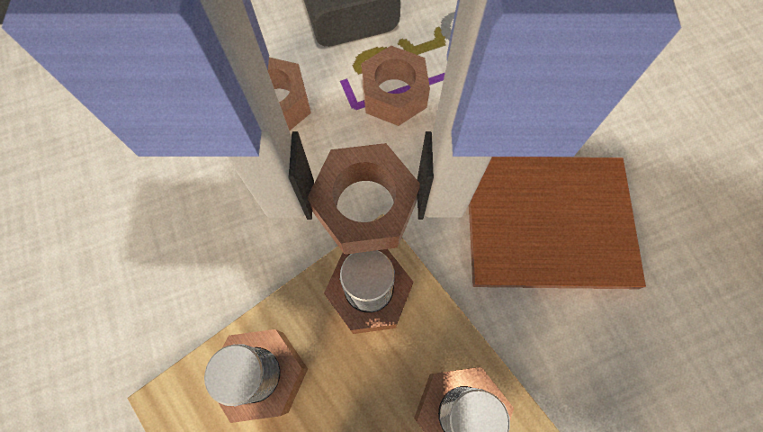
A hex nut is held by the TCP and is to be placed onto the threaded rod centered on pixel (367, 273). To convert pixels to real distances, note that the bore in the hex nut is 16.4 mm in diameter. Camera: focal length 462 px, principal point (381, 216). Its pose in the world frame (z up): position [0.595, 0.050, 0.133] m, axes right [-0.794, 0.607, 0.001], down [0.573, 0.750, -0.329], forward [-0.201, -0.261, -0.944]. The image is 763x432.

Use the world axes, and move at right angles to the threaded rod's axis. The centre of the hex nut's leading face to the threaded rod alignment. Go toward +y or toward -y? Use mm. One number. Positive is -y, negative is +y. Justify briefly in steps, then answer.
Move to the right ≈ -1.6 mm, along [-0.86, 0.51, 0.00]
Move away from the viewer ≈ -17.9 mm, along [-0.51, -0.86, 0.00]
y: -1.6 × 0.51 + -17.9 × -0.86 = 14.6 mm
Answer: -14.6
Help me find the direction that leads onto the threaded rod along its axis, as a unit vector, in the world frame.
[0.00, 0.00, -1.00]
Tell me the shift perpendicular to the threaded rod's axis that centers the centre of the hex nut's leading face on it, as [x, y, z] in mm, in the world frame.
[10.6, 14.5, 0.0]
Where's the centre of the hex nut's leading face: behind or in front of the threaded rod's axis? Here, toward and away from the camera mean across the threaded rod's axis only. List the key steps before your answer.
Leading end at (365, 207), threaded rod at (367, 273)
Gap along the axis ≈ 5.7 mm
Pushed straight on, it lands at (366, 214)
Its miss has a component of 59.4 px away from the viewer
Scale that way ≈ 3.32 px/mm
Offset = 59.4 / 3.32 = 17.9 mm
Answer: behind
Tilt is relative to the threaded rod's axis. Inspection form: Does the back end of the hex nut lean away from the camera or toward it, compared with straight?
The back end leans 3° toward the camera.
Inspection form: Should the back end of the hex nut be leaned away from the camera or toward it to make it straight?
The back end should be leaned 3° away from the camera.
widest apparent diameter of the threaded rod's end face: 51 px
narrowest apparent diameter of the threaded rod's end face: 50 px
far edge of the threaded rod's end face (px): (364, 249)
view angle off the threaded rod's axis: 12°
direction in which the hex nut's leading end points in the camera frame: [0.00, 0.29, 0.96]
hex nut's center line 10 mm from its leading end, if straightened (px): (364, 194)
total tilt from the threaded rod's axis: 3°
